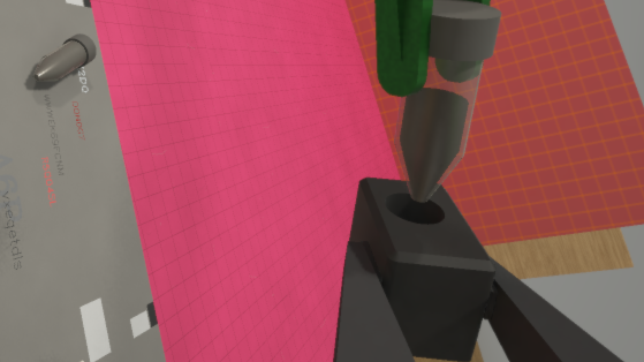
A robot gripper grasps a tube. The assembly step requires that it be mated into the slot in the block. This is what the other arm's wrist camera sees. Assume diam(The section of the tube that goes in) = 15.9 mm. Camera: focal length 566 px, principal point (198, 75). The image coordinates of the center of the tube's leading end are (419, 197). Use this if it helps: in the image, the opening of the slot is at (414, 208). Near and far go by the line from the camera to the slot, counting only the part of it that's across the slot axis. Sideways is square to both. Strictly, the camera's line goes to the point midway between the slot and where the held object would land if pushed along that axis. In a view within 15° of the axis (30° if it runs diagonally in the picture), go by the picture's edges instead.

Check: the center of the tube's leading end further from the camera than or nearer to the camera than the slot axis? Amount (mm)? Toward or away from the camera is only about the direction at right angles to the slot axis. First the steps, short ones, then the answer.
Tip at (419, 197), slot at (414, 208)
Gap along the axis ≈ 16.3 mm
Pushed straight in, it lands at (407, 252)
Its miss has a component of 44.9 px nearer to the camera
Scale that way ≈ 1.85 px/mm
Offset = 44.9 / 1.85 = 24.3 mm
So: nearer, 24.3 mm
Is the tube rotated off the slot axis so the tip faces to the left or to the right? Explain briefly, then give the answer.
Tip at (419, 197)
30 mm back along its center line: (439, 86)
If it were straight, that would be at (443, 84)
The difference has a component of 4.0 px to the left
At about 4.69 px/mm, that's 4.0 / 4.69 = 0.9 mm
Its tail end leans asin(0.9 / 30) = 2° that way, so its tip points to the right
So: right
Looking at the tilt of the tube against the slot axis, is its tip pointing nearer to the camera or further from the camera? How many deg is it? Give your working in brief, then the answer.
Tip at (419, 197)
30 mm back along its center line: (439, 86)
If it were straight, that would be at (443, 84)
The difference has a component of 1.7 px nearer to the camera
At about 1.25 px/mm, that's 1.7 / 1.25 = 1.4 mm
Its tail end leans asin(1.4 / 30) = 3° that way, so its tip points further from the camera
So: further, 3°
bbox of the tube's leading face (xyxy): [411, 193, 427, 202]
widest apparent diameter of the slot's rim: 62 px
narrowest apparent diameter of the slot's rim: 27 px
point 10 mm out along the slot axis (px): (420, 178)
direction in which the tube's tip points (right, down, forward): [-0.02, 0.94, 0.35]
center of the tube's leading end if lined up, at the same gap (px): (424, 158)
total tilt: 3°
